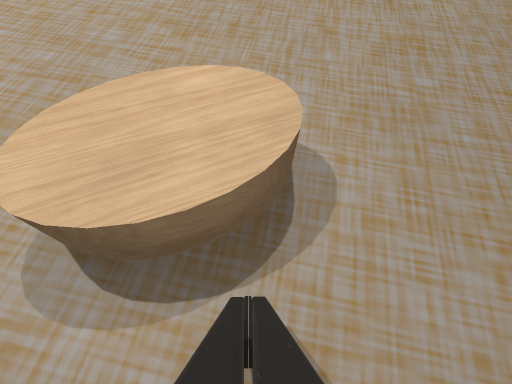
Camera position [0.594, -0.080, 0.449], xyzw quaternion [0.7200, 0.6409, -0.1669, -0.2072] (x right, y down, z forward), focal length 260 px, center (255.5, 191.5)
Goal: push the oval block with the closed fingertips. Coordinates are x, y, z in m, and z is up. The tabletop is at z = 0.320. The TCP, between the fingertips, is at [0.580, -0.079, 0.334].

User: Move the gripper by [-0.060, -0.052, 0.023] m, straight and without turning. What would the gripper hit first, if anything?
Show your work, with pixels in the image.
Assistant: Path of the gripper's tip: [248, 308] to [112, 166]
Height above the table: 0.014 m to 0.037 m
After 0.039 m, a finger hits the oval block at [164, 227].
Answer: The oval block
